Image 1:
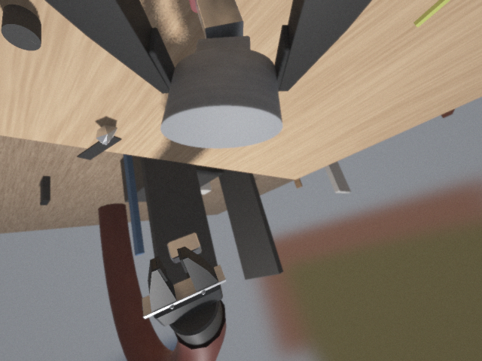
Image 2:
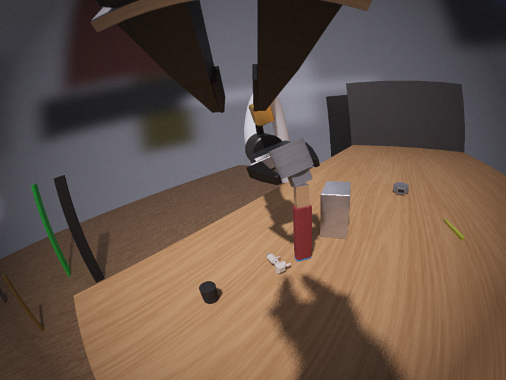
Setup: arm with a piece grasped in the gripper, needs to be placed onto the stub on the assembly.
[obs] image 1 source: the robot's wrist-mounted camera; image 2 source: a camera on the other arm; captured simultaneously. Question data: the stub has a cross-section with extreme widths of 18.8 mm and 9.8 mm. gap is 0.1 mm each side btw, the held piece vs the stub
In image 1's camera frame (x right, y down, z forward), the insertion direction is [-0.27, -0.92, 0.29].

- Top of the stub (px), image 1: (225, 34)
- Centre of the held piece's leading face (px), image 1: (225, 54)
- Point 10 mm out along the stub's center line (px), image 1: (230, 49)
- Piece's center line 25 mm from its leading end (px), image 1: (223, 86)
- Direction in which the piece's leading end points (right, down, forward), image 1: [0.00, -0.87, 0.49]
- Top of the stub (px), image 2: (301, 184)
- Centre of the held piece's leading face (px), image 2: (301, 182)
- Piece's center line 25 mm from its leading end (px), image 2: (294, 164)
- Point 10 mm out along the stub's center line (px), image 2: (300, 177)
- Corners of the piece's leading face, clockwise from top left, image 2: (290, 186), (307, 178), (313, 178), (295, 187)
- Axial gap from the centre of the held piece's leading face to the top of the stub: 5 mm
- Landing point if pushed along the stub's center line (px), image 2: (302, 186)
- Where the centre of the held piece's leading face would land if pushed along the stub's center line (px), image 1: (223, 47)
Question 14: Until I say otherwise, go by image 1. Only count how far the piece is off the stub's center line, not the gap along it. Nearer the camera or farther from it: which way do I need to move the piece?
Nearer the camera.
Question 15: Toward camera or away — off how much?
6 mm away from the camera.
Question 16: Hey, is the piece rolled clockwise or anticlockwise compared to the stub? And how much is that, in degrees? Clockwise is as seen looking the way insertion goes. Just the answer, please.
Anticlockwise, 2°
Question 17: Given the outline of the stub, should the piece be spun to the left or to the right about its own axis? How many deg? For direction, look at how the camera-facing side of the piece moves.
Right, 2°
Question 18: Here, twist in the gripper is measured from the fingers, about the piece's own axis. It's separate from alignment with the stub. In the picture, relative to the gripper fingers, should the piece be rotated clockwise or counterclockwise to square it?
It should be rotated clockwise.
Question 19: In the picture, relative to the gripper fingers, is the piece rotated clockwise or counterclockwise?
It's rotated counterclockwise.
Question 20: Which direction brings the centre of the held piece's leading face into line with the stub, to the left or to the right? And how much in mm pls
Right, 3 mm
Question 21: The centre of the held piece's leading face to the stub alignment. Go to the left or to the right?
Right
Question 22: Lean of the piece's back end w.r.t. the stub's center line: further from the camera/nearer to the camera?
Nearer
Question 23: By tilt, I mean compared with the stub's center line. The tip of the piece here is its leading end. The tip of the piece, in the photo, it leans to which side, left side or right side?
right
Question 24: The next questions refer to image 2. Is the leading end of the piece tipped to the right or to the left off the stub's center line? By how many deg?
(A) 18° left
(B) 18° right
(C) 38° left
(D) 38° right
B
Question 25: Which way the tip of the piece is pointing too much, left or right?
It points too much to the right.
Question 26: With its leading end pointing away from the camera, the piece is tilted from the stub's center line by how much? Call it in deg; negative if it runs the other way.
-5
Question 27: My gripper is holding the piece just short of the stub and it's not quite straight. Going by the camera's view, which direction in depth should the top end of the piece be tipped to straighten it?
Toward the camera
